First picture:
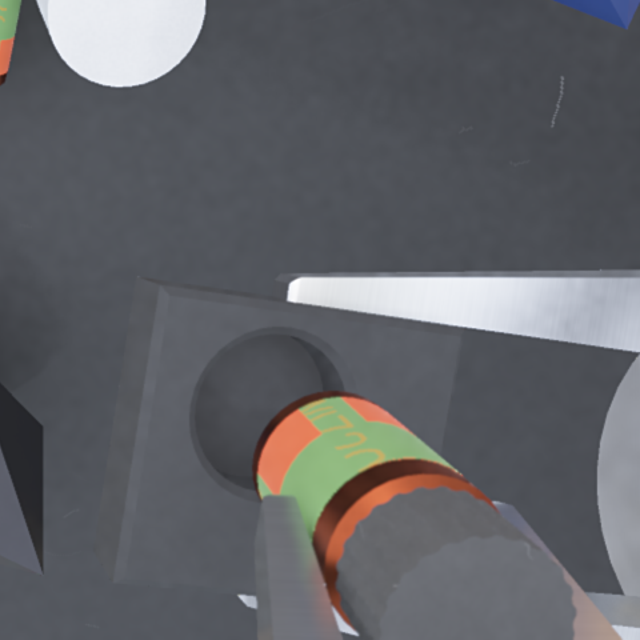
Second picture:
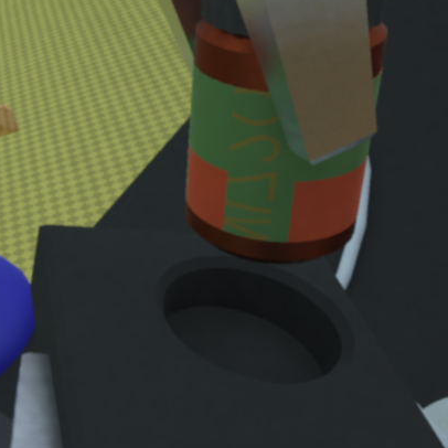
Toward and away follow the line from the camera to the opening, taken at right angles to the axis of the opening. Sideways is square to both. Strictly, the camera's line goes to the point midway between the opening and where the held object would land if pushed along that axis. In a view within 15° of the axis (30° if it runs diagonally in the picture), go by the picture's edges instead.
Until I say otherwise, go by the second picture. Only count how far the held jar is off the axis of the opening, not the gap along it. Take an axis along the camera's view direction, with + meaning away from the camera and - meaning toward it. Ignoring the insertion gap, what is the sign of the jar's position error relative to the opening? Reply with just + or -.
-
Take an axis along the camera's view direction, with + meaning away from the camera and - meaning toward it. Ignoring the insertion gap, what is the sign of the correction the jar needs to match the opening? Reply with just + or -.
+
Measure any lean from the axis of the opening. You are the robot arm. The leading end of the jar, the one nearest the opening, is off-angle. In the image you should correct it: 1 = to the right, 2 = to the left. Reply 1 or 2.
2
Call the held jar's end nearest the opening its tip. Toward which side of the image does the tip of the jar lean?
Right
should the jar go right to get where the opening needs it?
yes
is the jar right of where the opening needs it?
no
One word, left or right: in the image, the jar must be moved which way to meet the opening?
right
